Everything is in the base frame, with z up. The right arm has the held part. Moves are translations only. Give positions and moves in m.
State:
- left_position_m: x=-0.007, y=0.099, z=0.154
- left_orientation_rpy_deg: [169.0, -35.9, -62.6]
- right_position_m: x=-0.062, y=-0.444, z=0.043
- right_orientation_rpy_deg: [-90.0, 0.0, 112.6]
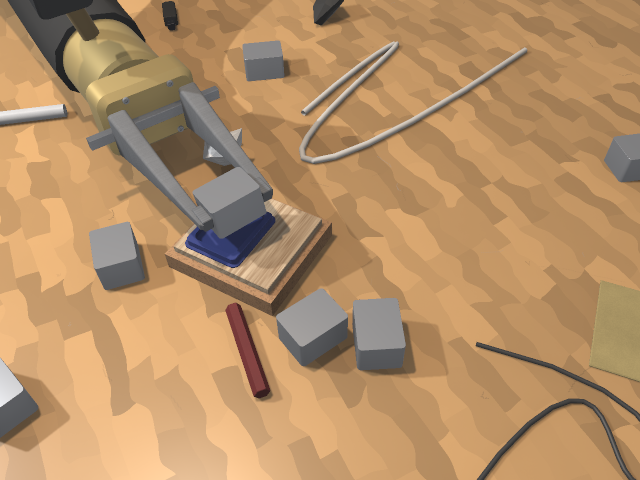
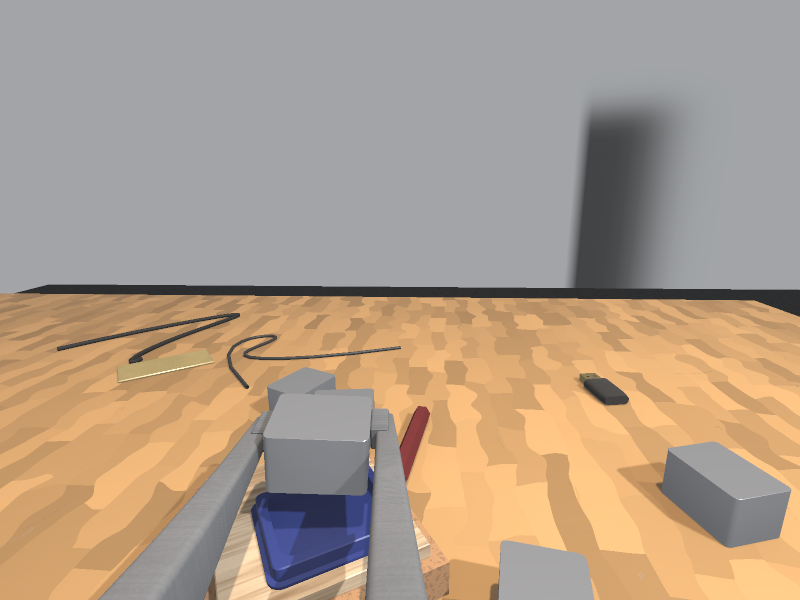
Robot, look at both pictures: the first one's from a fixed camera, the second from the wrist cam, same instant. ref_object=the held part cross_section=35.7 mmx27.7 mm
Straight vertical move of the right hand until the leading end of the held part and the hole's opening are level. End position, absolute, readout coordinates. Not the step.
x=-0.062, y=-0.444, z=0.029
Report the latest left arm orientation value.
[169.0, -35.9, -62.6]
